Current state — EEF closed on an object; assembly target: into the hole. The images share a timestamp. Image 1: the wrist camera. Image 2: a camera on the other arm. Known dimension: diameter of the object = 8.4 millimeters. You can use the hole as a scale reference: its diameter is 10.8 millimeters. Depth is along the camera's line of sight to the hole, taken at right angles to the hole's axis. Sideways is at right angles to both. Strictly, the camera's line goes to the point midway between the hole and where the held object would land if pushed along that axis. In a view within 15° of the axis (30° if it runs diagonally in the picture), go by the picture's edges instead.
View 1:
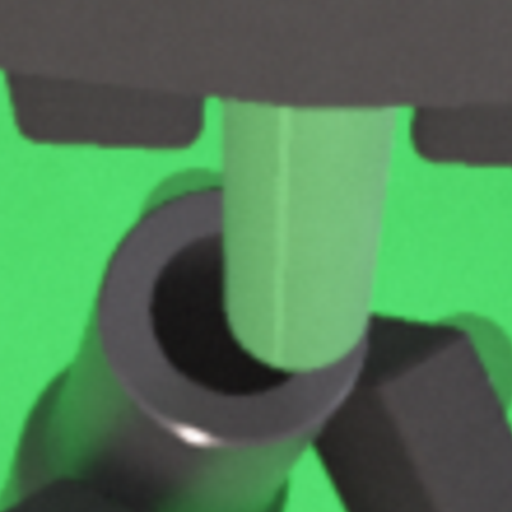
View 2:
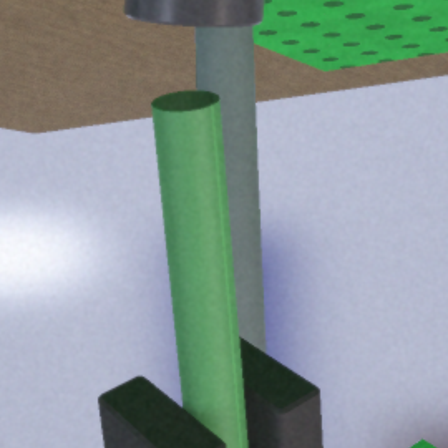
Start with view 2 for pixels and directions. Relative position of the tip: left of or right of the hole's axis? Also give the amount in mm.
Left, 0.4 mm
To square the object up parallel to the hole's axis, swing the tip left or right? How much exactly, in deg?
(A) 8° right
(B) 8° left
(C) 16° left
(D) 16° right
A
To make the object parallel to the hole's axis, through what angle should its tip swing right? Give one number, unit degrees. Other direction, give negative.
8
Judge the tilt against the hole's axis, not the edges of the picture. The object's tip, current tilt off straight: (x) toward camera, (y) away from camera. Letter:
x
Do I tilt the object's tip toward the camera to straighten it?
No.
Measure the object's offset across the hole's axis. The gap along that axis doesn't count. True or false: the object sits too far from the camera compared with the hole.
False
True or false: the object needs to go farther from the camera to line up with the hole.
True
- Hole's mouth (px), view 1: [235, 313]
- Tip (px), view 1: [298, 301]
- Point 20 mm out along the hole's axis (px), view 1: [295, 197]
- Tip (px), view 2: [185, 100]
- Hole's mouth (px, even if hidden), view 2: [193, 18]
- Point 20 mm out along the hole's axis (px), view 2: [185, 173]
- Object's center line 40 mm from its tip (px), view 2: [211, 382]
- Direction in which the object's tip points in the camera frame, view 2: [-0.08, -0.96, -0.27]
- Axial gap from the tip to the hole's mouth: 9.8 mm
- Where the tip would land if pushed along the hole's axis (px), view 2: [189, 21]
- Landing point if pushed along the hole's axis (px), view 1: [268, 351]
